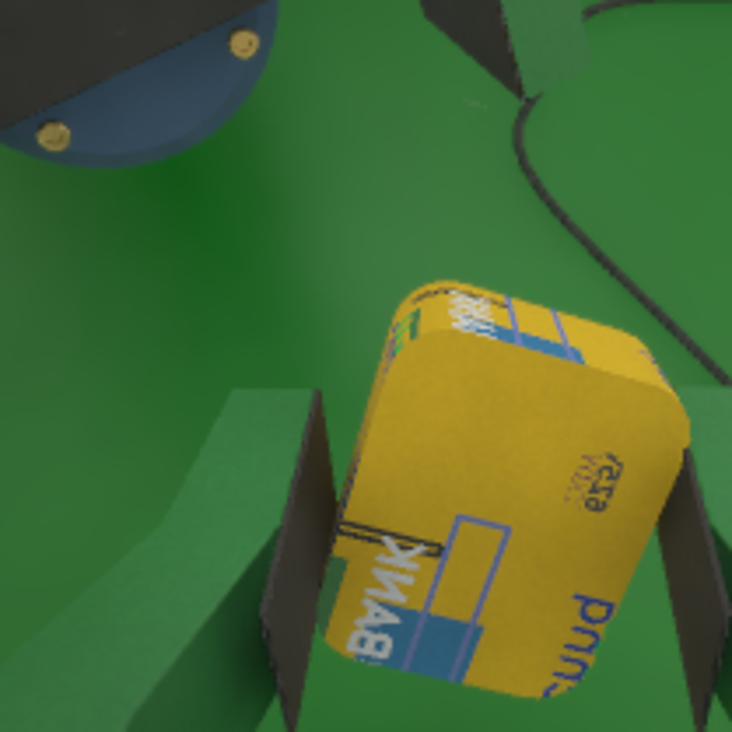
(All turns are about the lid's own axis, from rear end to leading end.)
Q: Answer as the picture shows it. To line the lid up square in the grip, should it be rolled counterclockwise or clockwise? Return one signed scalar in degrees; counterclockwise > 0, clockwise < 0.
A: 18.4
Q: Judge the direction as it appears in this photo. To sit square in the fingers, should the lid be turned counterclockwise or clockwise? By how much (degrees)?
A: 18.4 degrees counterclockwise
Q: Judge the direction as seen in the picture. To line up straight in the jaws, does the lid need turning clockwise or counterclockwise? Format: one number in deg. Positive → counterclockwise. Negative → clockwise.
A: 18.4
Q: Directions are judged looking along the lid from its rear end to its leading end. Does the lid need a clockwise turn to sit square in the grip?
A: no
